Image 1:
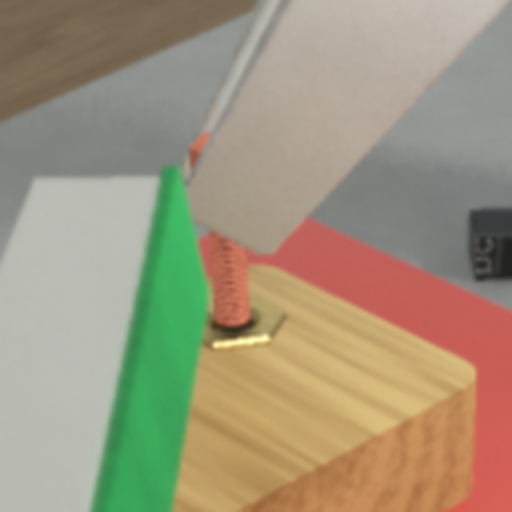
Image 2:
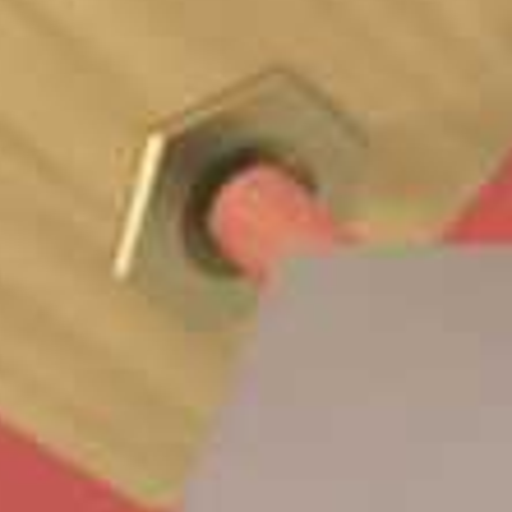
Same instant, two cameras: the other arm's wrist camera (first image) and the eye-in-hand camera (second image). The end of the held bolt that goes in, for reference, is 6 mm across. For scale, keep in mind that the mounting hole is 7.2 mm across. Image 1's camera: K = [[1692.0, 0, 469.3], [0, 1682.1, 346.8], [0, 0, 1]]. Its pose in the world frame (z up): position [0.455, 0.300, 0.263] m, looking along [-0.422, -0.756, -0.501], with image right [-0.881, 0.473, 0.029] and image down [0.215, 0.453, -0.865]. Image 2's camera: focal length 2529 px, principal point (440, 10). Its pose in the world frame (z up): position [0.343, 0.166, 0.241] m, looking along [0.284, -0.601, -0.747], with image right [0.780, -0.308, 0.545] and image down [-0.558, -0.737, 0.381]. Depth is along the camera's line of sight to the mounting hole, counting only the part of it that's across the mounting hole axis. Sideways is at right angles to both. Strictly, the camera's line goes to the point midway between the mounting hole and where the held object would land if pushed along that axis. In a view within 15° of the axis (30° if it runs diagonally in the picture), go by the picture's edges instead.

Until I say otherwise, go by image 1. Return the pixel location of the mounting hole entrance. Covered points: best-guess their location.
(232, 318)

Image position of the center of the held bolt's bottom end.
(232, 317)

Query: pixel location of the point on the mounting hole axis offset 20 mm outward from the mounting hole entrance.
(227, 208)

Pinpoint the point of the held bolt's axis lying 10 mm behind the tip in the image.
(229, 263)

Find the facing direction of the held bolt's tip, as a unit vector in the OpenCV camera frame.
[-0.03, 0.86, 0.50]

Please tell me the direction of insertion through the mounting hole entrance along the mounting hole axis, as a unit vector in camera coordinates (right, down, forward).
[-0.03, 0.87, 0.50]

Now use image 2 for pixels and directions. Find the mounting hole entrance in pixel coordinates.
(249, 209)

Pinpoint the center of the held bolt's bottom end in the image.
(251, 210)

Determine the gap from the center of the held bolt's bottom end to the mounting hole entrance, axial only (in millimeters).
0.2 mm

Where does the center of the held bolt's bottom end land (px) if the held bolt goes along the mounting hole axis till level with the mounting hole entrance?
(250, 209)

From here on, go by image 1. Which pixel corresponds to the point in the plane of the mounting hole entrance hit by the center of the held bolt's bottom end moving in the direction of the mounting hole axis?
(232, 318)

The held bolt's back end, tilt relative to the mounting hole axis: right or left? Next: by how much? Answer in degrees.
0 degrees
